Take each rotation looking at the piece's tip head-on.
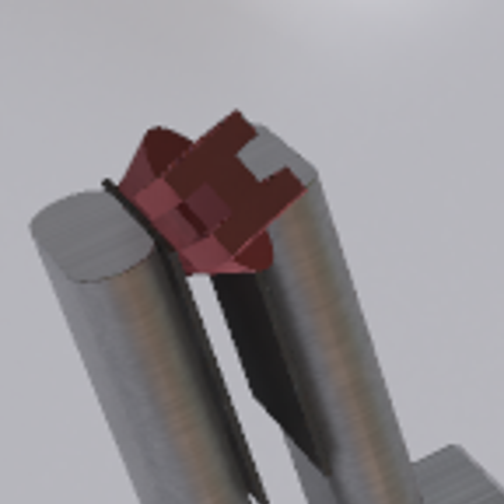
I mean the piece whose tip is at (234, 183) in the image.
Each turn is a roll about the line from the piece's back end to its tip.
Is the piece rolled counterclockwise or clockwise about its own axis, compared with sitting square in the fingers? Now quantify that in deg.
18° counterclockwise

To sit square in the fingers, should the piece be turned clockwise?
Yes
